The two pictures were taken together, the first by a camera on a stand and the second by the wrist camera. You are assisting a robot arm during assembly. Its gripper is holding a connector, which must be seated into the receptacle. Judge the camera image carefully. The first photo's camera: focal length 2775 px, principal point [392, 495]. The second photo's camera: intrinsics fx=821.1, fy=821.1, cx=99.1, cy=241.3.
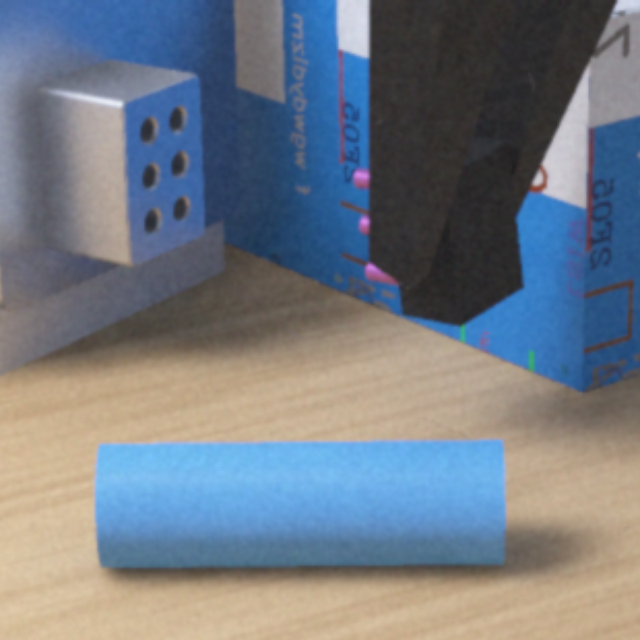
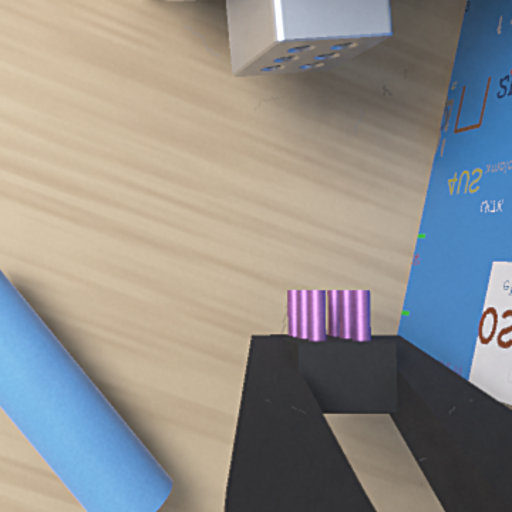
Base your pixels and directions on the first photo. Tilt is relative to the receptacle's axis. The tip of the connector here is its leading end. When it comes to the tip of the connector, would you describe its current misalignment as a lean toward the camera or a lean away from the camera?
Away
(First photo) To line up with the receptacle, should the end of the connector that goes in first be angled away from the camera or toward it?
toward
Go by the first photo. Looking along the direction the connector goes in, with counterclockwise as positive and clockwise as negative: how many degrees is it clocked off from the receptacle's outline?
6°
